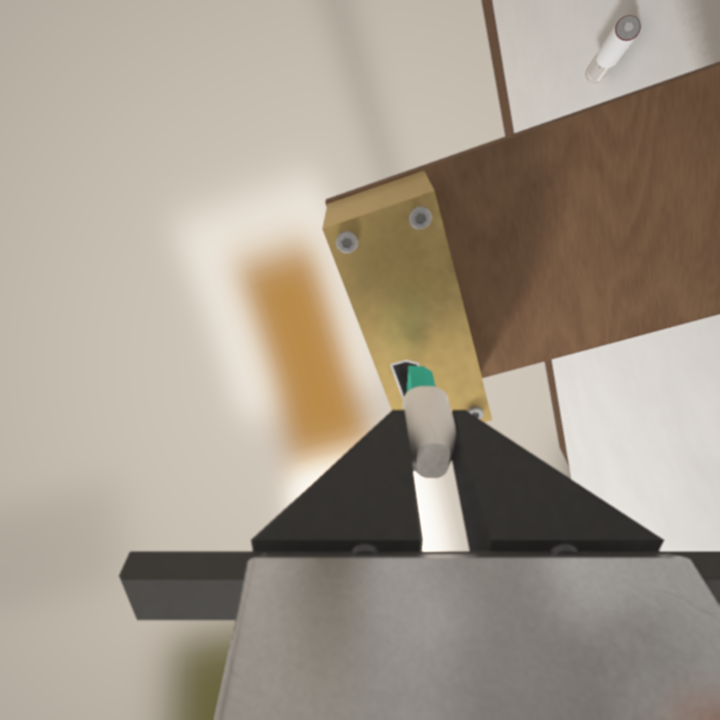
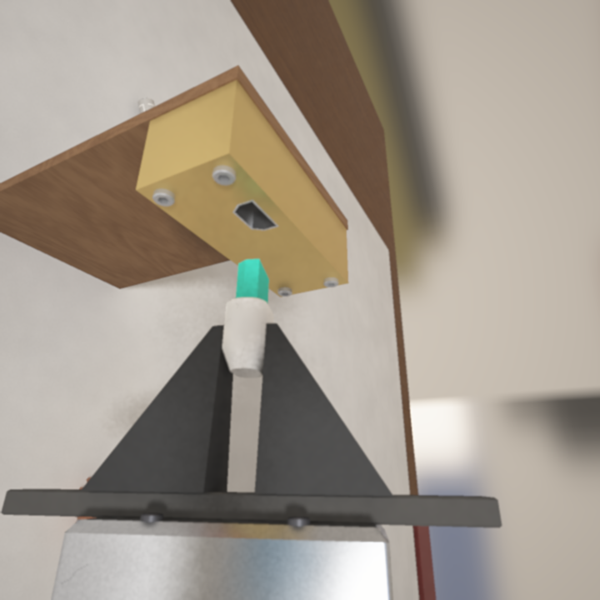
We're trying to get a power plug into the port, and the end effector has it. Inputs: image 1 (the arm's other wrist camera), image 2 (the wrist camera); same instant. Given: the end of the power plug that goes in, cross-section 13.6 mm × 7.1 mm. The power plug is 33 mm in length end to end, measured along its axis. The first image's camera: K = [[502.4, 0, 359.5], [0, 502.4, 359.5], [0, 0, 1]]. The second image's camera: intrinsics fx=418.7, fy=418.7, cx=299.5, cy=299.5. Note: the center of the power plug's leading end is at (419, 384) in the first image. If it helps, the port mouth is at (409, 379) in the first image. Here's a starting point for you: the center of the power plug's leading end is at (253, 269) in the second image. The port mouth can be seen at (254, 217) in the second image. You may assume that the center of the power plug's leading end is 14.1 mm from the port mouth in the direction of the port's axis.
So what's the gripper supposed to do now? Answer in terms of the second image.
Turn the power plug 18.7 degrees counterclockwise, as seen from its back end. Shift the power plug 0.8 mm left and 7.8 mm closer to the camera. Then push it straight in.
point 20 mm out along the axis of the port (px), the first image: (415, 416)
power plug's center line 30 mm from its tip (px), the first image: (431, 452)
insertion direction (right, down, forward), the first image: [0.00, -0.53, 0.85]
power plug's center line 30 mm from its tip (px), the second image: (247, 362)
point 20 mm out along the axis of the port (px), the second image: (250, 274)
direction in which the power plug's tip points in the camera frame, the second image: [0.01, -0.92, 0.40]
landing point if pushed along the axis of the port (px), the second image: (255, 231)
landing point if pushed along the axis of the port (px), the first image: (414, 359)
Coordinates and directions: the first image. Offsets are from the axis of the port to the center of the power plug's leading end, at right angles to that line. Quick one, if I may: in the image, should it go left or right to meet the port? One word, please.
left
